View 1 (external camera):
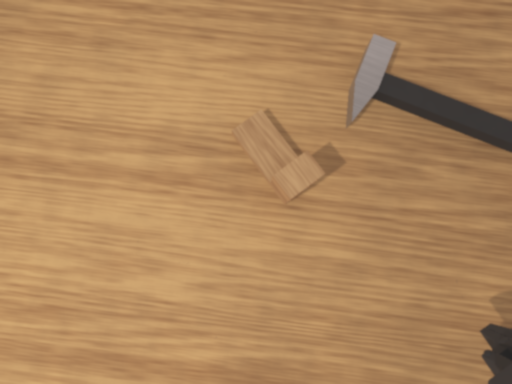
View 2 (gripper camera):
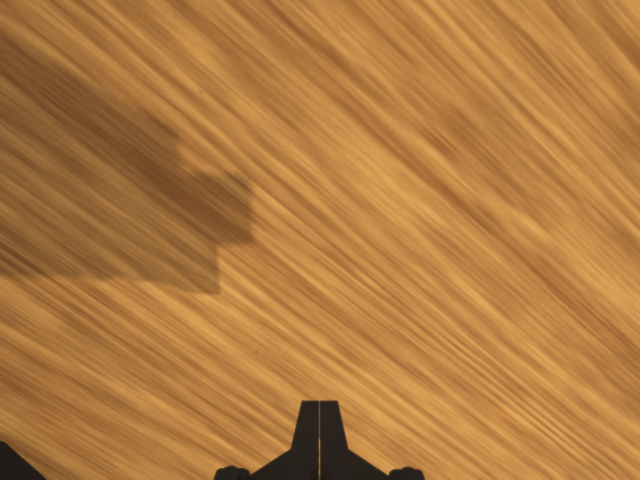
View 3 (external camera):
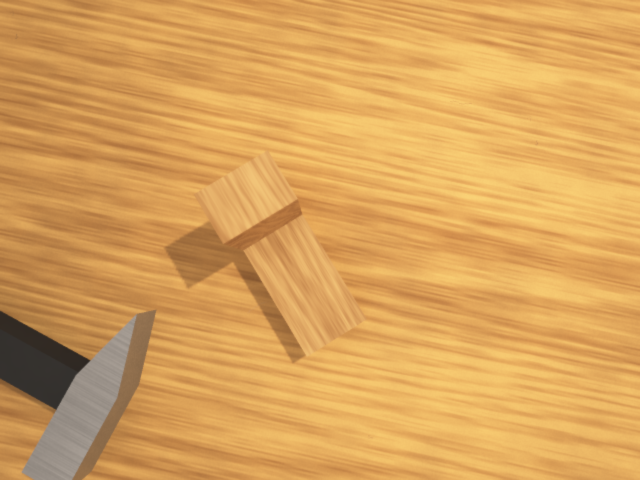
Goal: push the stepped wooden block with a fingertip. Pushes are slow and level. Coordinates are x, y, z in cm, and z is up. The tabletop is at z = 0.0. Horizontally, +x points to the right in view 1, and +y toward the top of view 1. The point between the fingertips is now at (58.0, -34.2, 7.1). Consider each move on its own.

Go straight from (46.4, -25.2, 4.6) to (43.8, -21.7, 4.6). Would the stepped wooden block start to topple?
No

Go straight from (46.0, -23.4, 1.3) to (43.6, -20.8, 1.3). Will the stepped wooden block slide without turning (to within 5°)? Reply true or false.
true

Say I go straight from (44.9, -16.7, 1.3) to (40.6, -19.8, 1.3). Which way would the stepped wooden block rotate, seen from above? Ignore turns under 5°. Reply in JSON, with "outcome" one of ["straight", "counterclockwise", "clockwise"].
{"outcome": "counterclockwise"}
